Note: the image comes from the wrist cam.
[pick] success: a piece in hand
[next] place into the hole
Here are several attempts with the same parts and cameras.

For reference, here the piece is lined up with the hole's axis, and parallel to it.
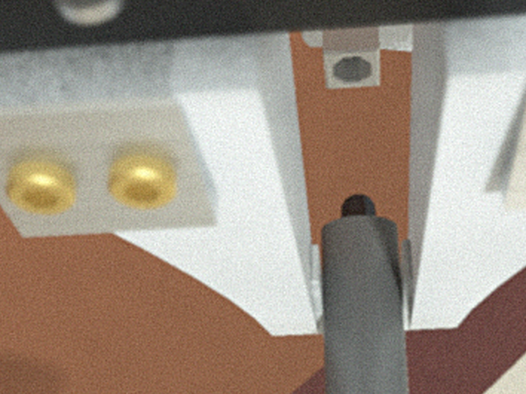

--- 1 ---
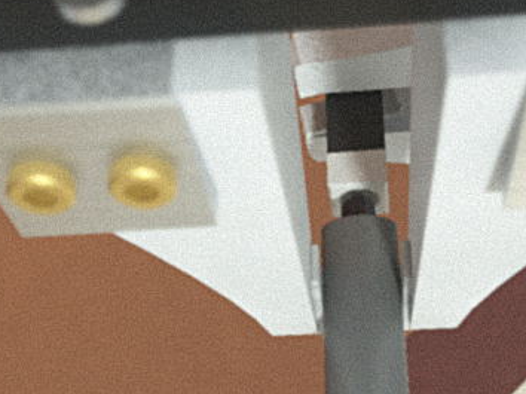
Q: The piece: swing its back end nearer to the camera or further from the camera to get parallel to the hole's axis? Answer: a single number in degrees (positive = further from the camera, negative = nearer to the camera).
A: 0
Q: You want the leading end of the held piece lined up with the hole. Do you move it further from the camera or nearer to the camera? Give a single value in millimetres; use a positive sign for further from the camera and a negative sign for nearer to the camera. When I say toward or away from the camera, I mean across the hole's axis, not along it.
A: 2.9
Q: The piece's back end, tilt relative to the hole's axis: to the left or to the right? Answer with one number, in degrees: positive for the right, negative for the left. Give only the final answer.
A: 0
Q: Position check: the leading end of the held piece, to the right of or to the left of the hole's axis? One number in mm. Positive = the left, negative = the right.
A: 0.2
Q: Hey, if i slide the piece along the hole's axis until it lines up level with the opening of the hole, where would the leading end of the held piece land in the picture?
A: [357, 190]

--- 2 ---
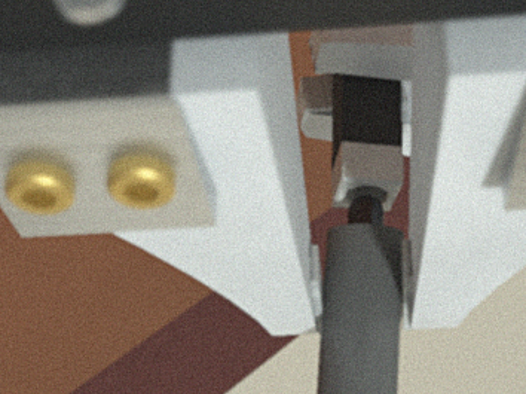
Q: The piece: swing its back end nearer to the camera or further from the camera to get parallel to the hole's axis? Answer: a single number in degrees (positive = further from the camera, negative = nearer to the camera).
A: -7
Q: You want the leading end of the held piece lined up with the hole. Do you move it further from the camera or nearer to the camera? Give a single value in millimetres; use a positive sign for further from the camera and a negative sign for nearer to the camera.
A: 0.3
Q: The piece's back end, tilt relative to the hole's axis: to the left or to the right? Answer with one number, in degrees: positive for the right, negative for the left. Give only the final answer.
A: -3
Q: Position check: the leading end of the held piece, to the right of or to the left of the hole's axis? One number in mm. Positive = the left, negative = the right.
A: -0.1
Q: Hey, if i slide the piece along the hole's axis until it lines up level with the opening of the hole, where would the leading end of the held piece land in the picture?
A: [366, 195]

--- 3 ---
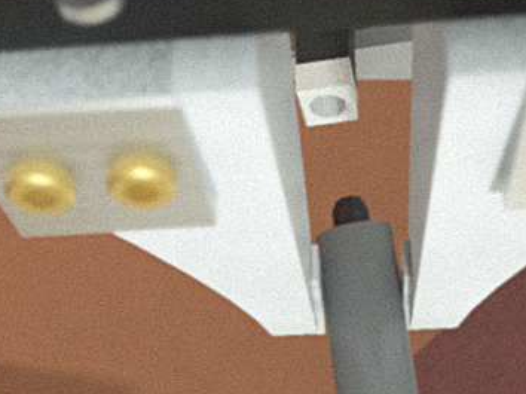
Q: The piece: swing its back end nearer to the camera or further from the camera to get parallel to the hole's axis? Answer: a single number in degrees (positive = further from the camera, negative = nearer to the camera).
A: -10
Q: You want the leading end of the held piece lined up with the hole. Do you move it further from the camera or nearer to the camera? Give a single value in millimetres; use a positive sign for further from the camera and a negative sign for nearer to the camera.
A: 7.7
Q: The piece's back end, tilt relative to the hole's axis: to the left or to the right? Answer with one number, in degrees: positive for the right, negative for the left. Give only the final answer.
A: 6
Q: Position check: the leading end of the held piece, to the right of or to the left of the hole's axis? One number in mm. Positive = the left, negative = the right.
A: -2.6
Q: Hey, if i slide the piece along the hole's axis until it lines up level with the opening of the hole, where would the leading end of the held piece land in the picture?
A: [343, 74]

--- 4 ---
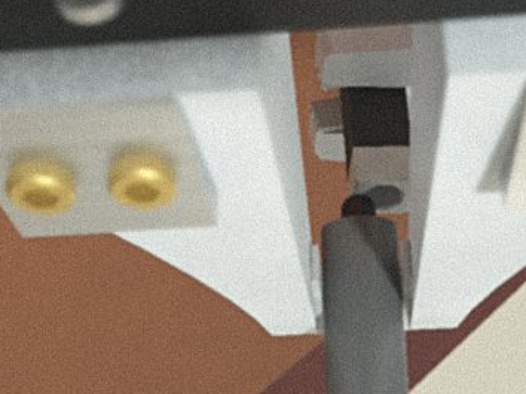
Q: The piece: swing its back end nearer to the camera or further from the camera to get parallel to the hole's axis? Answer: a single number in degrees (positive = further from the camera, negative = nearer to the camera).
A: -2
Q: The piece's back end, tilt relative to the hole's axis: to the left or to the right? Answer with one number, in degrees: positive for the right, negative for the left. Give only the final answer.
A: -2
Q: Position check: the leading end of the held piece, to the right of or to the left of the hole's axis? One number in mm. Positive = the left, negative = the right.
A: 3.6
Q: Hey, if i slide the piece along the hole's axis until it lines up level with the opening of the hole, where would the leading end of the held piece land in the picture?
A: [357, 199]

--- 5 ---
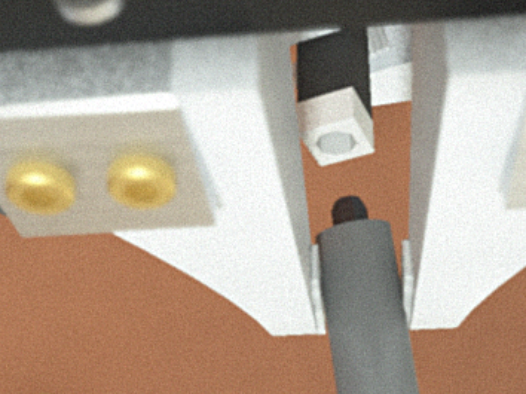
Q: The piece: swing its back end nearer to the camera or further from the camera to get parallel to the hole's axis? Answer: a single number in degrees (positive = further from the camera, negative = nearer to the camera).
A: -9
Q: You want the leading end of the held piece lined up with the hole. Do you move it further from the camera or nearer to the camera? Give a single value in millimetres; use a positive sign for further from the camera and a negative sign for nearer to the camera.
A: -1.2
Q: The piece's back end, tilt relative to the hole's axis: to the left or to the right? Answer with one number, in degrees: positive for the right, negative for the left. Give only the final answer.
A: 6
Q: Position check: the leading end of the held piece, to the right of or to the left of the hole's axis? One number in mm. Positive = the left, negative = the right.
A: -1.3
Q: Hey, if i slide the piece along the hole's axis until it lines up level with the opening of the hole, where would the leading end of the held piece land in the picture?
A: [345, 149]

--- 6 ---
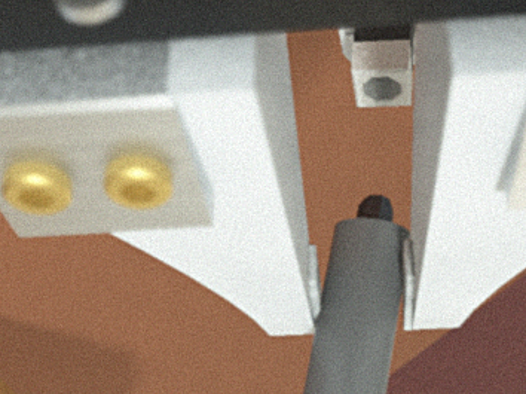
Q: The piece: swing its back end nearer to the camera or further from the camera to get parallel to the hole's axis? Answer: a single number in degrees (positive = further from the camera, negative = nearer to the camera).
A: -5
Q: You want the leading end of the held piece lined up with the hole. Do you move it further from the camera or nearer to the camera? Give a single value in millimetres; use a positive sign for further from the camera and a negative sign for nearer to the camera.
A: 1.8
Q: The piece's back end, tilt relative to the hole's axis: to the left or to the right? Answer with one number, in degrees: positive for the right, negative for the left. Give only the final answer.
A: -6
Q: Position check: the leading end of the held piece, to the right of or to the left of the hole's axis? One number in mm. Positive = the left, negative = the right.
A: -0.4
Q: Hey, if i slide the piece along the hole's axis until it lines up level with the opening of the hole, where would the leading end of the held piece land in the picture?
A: [384, 82]

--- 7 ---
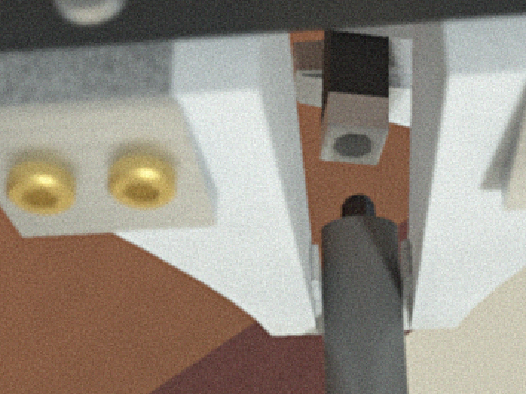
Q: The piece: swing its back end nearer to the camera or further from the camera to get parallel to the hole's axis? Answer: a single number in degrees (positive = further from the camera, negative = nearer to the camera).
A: 1
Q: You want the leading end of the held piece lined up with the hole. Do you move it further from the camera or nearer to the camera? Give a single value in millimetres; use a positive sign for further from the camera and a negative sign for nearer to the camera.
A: -4.0
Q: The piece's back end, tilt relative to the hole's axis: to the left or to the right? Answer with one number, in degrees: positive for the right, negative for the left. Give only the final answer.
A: 3
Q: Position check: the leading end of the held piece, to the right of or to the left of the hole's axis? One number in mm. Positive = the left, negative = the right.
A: -0.7
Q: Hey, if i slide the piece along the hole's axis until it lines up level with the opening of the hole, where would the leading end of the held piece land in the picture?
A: [358, 163]
